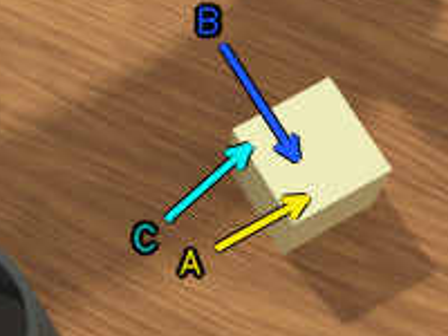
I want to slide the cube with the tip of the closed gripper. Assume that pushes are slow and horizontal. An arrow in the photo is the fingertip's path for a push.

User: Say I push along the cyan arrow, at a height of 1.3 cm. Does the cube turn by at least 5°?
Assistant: Yes.
